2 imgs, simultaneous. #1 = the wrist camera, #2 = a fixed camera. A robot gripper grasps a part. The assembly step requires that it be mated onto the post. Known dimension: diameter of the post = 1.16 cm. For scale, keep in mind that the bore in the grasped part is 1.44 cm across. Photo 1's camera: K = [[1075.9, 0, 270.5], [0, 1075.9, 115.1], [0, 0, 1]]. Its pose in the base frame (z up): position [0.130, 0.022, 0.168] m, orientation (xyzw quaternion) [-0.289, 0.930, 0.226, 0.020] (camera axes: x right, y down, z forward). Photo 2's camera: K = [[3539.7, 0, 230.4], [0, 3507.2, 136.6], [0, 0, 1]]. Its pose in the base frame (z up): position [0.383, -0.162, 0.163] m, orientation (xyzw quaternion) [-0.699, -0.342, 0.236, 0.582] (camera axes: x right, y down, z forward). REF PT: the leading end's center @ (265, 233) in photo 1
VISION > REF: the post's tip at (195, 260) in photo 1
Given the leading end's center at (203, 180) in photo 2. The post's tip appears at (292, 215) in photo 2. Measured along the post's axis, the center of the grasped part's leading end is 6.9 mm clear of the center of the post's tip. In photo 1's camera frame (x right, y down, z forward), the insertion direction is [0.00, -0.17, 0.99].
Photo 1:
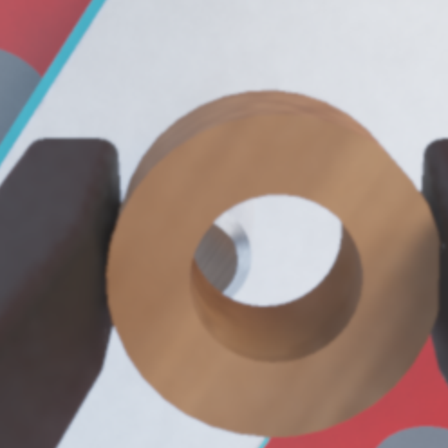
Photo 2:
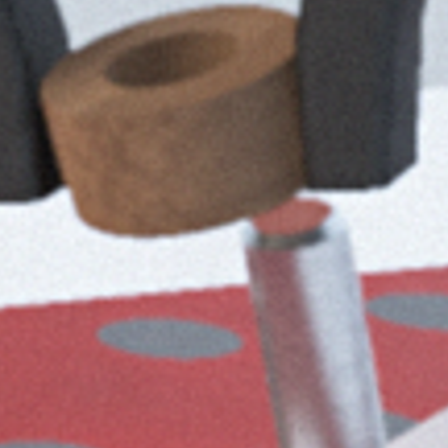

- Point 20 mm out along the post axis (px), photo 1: (178, 332)
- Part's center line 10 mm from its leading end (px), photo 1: (273, 265)
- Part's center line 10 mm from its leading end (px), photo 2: (181, 93)
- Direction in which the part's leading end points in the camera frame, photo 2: [0.23, 0.90, 0.37]
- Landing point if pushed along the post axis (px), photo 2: (214, 238)
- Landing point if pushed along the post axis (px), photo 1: (266, 214)
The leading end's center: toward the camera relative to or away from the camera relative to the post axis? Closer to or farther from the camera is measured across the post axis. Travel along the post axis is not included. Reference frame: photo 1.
Toward
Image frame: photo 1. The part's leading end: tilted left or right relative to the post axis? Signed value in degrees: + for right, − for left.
-4
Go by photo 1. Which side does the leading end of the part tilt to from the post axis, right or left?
Left
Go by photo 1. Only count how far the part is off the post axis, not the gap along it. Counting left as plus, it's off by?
-6.5 mm
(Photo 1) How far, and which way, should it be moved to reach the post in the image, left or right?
6.5 mm left
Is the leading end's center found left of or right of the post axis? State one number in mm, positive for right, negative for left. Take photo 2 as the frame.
-8.4
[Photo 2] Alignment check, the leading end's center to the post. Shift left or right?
Right
